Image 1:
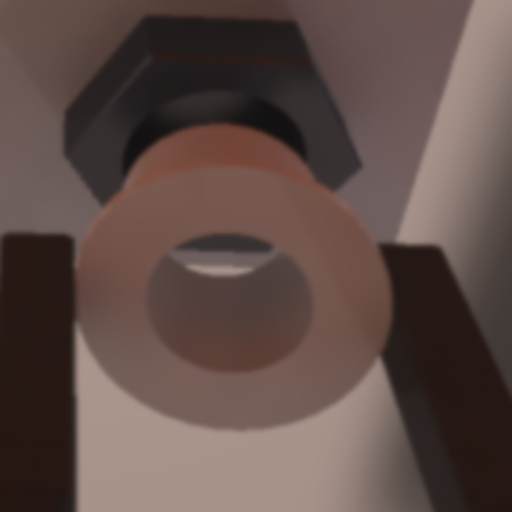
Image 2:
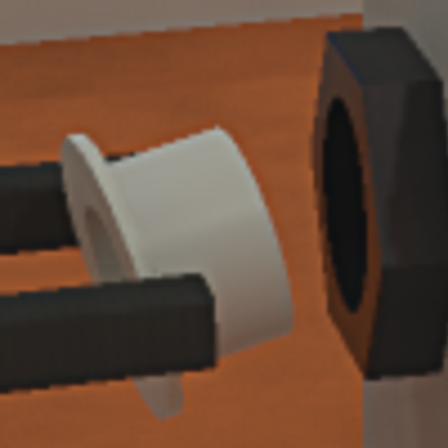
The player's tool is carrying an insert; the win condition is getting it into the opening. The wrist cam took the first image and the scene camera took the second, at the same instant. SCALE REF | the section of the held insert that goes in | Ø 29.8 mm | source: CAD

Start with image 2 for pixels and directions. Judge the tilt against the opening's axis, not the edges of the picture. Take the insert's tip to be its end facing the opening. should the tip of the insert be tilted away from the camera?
no

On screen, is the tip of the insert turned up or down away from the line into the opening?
up
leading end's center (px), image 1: (220, 214)
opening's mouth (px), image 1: (213, 163)
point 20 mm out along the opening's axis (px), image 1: (233, 263)
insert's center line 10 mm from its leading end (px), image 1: (224, 256)
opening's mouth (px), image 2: (344, 204)
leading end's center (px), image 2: (251, 231)
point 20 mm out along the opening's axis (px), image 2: (199, 216)
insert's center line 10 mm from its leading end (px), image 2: (182, 255)
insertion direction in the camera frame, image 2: [0.95, -0.07, 0.31]
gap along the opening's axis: 13.1 mm
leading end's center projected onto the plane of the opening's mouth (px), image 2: (346, 223)
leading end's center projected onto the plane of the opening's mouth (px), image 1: (208, 152)
